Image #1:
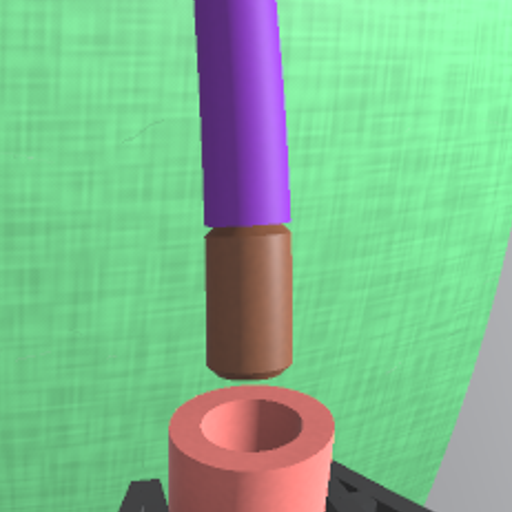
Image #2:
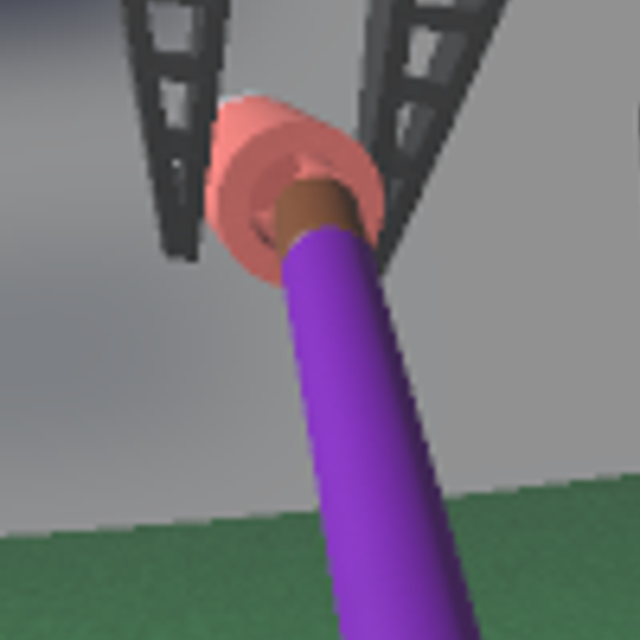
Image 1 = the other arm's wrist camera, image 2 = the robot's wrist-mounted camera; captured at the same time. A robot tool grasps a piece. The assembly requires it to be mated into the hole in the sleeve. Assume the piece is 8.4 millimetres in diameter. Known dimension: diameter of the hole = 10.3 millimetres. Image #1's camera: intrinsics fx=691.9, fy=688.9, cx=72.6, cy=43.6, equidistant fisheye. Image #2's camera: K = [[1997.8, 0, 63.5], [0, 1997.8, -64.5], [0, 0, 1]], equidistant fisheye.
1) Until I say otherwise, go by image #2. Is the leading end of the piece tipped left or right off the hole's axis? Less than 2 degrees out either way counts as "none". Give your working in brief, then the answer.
Leading end at [315, 212]
50 mm back along its center line: [370, 455]
If it were straight, that would be at [420, 298]
The difference has a component of 42.9 px left
At about 13.65 px/mm, that's 42.9 / 13.65 = 3.1 mm
Its rear end leans asin(3.1 / 50) = 4° that way, so its leading end points right
Answer: Right
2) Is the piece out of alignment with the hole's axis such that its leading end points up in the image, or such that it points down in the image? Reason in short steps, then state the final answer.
Leading end at [315, 212]
50 mm back along its center line: [370, 455]
If it were straight, that would be at [420, 298]
The difference has a component of 160.2 px down in the image
At about 13.56 px/mm, that's 160.2 / 13.56 = 11.8 mm
Its rear end leans asin(11.8 / 50) = 14° that way, so its leading end points up in the image
Answer: Up
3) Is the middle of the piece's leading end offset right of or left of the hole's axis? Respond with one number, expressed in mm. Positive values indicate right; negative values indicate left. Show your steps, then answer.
Leading end at [315, 212], hole at [300, 205]
Gap along the axis ≈ 6.3 mm
Pushed straight in, it lands at [305, 205]
Its miss has a component of 5.1 px right
Scale that way ≈ 10.0 px/mm
Offset = 5.1 / 10.0 = 0.5 mm
Answer: 0.5
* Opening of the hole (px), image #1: [251, 424]
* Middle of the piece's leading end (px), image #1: [249, 372]
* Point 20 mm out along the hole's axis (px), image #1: [257, 241]
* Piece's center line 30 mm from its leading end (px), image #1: [240, 70]
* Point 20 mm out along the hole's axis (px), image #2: [332, 231]
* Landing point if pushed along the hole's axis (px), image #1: [247, 425]
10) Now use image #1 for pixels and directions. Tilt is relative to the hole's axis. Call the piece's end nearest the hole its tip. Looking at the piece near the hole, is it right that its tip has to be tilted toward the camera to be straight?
No
